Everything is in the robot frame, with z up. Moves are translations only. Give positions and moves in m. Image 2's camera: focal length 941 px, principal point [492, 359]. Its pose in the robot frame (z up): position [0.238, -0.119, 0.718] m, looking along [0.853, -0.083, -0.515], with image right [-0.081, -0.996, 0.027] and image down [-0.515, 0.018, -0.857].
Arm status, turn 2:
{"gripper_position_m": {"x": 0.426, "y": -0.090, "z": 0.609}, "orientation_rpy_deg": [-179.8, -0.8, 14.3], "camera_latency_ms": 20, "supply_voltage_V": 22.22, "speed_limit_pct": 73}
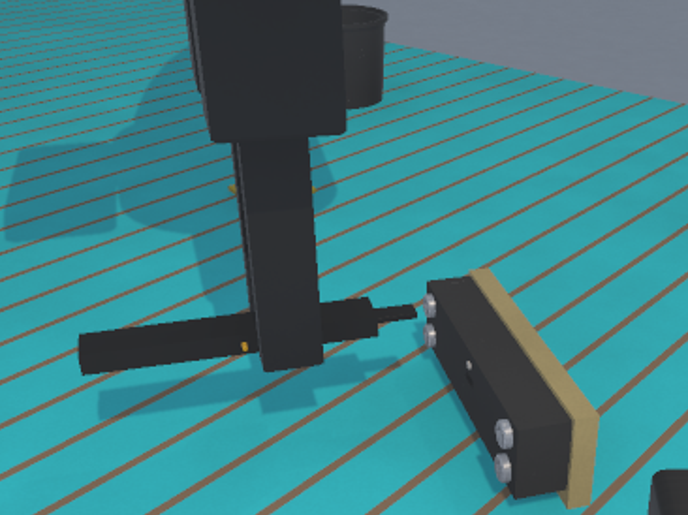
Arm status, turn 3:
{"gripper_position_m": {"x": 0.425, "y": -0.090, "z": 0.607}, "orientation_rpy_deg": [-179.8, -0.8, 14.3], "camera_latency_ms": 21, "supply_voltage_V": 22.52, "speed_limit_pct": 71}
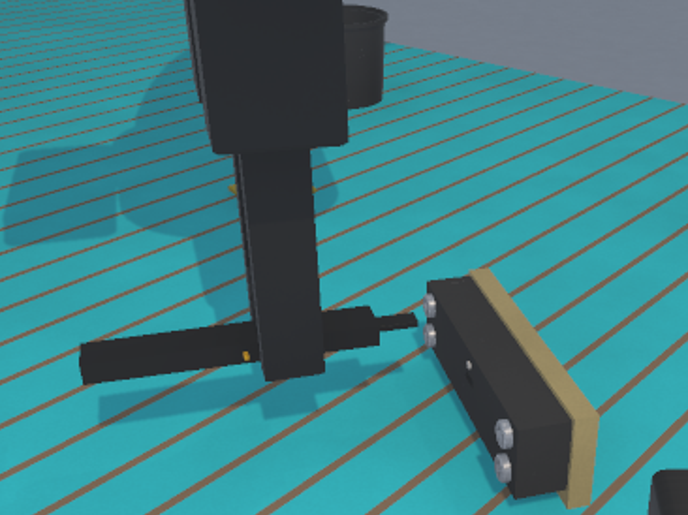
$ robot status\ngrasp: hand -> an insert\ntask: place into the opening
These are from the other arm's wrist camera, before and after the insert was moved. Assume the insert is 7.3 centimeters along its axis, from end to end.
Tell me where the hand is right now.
{"x": 0.425, "y": -0.090, "z": 0.607}

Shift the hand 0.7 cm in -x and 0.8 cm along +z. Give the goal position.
{"x": 0.418, "y": -0.090, "z": 0.615}

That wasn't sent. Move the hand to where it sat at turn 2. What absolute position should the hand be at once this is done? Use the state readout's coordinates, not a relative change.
{"x": 0.426, "y": -0.090, "z": 0.609}
